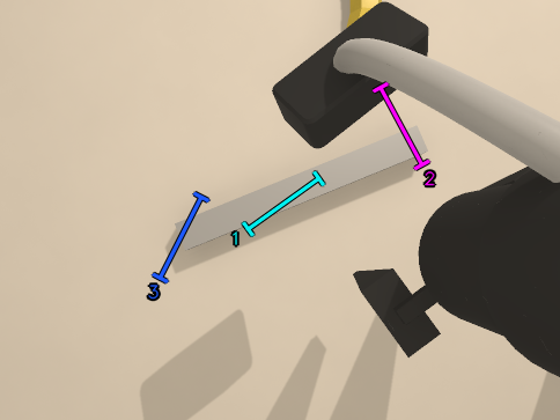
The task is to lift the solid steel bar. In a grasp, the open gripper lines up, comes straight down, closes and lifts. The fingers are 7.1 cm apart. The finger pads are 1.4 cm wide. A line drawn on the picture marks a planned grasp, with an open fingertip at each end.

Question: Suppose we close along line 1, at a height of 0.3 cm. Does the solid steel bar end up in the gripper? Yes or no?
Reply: No
